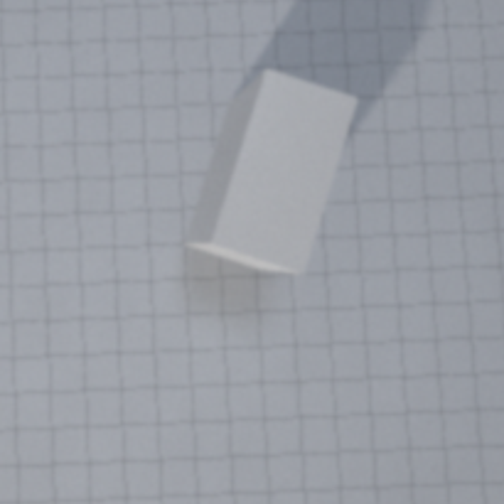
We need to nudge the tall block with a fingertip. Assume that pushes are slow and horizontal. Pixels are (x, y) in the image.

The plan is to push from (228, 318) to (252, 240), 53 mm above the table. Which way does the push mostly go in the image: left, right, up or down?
up

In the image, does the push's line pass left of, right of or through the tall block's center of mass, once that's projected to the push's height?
Through it

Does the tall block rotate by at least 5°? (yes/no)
no
